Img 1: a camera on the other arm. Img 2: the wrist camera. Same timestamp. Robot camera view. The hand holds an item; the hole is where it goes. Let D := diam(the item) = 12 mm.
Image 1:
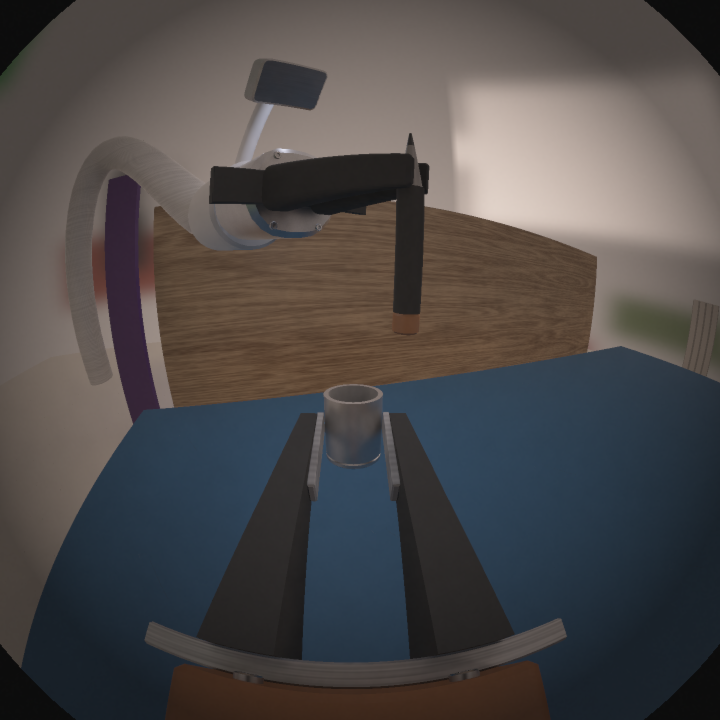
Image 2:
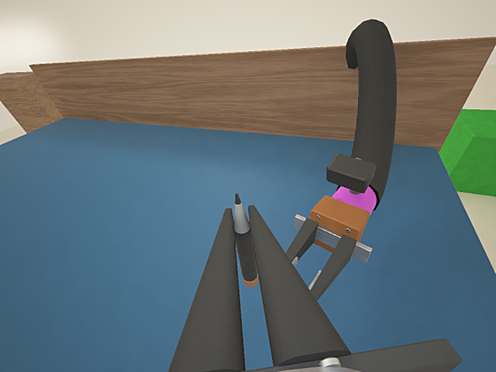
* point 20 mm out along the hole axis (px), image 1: x=353, y=343
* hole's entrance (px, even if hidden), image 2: x=288, y=289
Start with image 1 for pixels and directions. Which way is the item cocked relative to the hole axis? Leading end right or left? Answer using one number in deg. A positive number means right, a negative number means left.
-1
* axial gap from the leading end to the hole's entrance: 21.9 mm
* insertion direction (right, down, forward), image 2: [0.15, 0.73, 0.67]
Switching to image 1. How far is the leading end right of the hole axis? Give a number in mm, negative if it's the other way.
21.2
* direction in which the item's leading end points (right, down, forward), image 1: [-0.02, 0.95, 0.33]
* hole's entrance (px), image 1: x=353, y=393
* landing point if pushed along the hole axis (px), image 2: x=254, y=291
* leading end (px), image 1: x=405, y=332
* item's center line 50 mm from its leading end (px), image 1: x=410, y=218
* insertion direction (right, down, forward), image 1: [-0.01, 0.97, 0.22]
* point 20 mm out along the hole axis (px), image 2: x=287, y=279
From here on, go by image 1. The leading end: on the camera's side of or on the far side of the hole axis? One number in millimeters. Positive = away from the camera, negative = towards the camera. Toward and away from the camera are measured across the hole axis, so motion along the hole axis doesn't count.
19.8
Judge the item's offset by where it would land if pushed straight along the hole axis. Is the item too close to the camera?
No.
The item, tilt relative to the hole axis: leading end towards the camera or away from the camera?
away
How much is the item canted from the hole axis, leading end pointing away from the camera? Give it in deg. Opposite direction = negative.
6
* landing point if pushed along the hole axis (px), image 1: x=403, y=379
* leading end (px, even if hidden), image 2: x=250, y=280
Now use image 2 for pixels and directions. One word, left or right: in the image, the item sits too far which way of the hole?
left
